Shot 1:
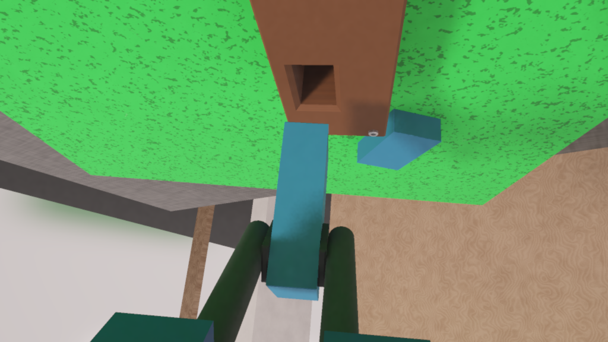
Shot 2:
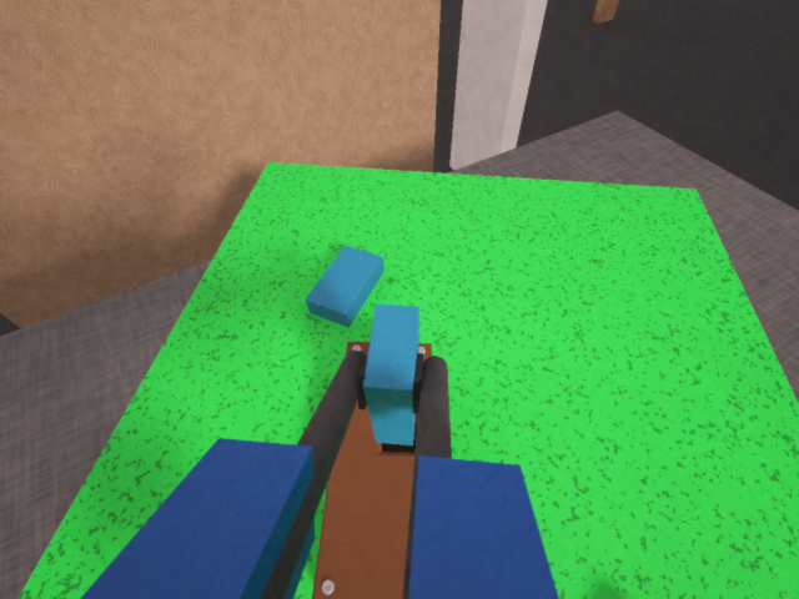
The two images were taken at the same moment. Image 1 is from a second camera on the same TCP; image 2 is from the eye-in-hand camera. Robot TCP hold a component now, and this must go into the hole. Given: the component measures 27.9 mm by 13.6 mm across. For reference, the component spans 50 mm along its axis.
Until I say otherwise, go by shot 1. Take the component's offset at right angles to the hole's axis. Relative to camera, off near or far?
Near
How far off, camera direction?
5.5 mm too close to the camera.
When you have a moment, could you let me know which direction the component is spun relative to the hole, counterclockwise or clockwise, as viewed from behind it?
Clockwise
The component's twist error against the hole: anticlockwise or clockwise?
The twist error is clockwise.
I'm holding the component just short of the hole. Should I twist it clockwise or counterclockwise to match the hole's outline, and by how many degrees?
Counterclockwise, 3 degrees.
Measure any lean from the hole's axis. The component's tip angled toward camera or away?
away
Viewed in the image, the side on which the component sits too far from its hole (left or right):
Left
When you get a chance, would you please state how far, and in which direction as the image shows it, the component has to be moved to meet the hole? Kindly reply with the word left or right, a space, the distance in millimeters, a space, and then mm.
right 0.8 mm
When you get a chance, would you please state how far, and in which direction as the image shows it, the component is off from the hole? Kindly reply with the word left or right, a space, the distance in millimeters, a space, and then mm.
left 0.8 mm
